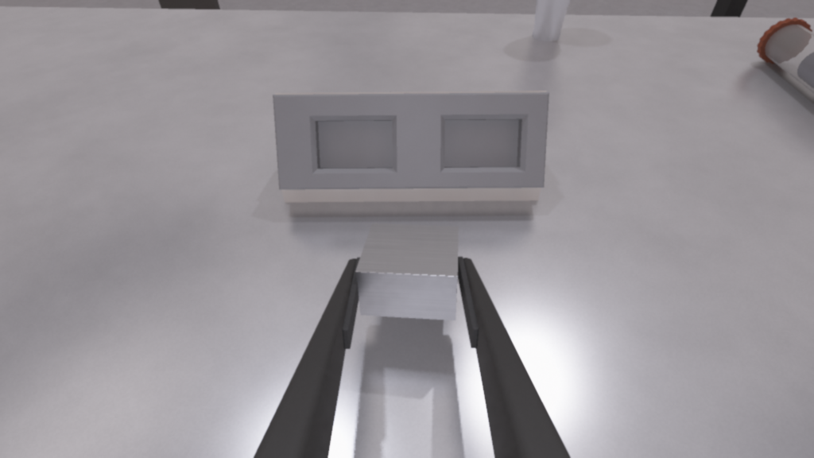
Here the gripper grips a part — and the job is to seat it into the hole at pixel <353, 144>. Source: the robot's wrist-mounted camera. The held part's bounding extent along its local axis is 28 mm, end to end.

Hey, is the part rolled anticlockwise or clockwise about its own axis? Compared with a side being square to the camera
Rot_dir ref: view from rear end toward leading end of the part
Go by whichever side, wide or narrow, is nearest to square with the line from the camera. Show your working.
Across its leading end, its midline runs from (373, 243) to (457, 247)
Square to the camera, that would run from (373, 238) to (456, 252)
So it's rolled about 9° anticlockwise
So: anticlockwise

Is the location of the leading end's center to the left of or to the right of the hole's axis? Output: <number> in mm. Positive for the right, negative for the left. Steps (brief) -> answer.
Leading end at (415, 245), hole at (353, 144)
Gap along the axis ≈ 43.1 mm
Pushed straight in, it lands at (413, 222)
Its miss has a component of 59.2 px to the right
Scale that way ≈ 2.22 px/mm
Offset = 59.2 / 2.22 = 26.7 mm
So: 26.7

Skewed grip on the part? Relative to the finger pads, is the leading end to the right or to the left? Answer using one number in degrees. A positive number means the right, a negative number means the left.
6

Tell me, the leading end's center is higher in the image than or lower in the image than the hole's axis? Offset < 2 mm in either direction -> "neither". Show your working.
Leading end at (415, 245), hole at (353, 144)
Gap along the axis ≈ 43.1 mm
Pushed straight in, it lands at (413, 222)
Its miss has a component of 78.1 px toward the bottom of the picture
Scale that way ≈ 2.22 px/mm
Offset = 78.1 / 2.22 = 35.2 mm
So: lower

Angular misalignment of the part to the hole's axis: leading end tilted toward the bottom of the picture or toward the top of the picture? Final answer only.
up

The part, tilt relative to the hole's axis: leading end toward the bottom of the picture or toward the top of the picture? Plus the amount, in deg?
up, 20 deg

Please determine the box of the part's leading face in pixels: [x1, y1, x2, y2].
[371, 223, 458, 266]

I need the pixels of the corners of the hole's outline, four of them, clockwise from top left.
(314, 120), (391, 119), (392, 168), (316, 169)

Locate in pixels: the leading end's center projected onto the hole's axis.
(338, 146)

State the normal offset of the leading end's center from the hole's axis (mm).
44.2 mm
